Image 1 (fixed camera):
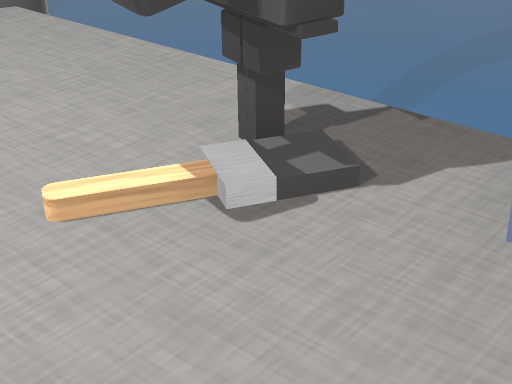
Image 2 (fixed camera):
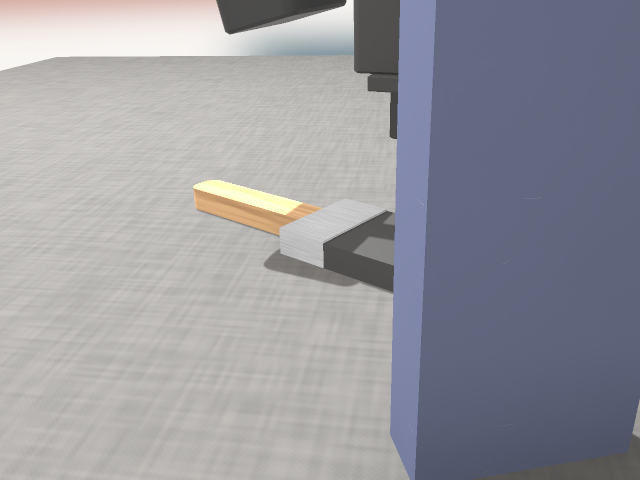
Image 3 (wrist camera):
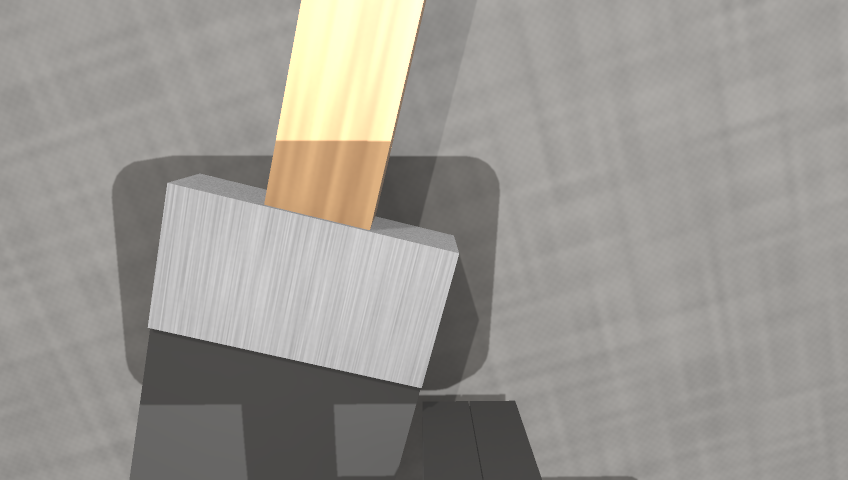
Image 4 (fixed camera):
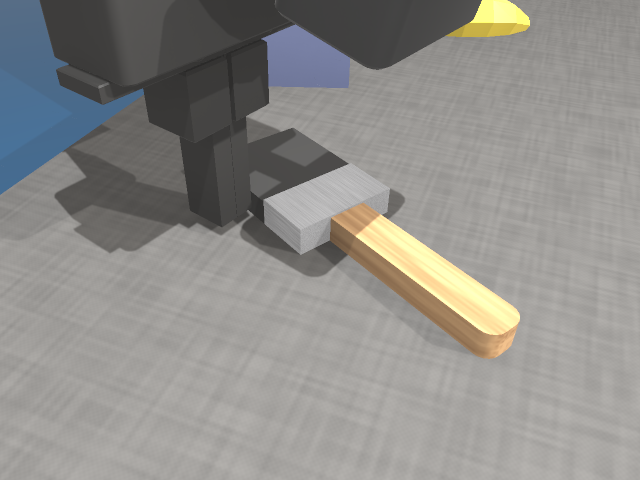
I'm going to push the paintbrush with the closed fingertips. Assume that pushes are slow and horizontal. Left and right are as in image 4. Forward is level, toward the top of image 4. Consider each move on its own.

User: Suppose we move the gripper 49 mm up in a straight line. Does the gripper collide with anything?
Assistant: No.

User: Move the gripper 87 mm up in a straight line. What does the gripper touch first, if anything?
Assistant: Nothing

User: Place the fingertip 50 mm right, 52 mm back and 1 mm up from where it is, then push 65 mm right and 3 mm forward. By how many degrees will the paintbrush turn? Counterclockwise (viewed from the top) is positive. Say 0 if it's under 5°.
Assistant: 21
